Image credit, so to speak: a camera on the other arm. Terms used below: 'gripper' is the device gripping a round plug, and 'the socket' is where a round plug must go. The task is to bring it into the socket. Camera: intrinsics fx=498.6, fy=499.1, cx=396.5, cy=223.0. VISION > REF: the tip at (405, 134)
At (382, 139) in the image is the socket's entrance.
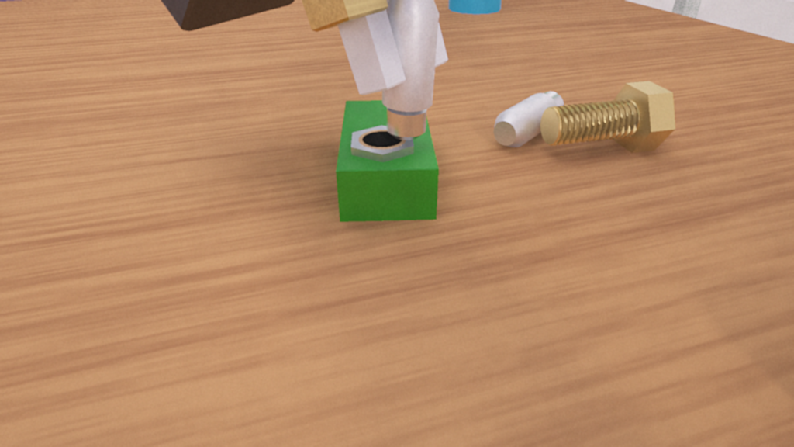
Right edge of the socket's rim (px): (402, 138)
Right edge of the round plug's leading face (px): (419, 134)
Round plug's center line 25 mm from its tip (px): (408, 75)
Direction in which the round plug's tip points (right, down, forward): [-0.03, 0.82, 0.57]
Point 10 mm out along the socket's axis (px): (381, 116)
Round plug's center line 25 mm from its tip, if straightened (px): (406, 74)
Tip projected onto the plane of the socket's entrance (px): (405, 138)
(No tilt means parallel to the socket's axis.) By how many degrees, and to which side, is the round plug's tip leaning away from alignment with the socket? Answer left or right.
2 degrees, left
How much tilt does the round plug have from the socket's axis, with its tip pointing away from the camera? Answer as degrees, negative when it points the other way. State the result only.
1
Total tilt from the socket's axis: 2°
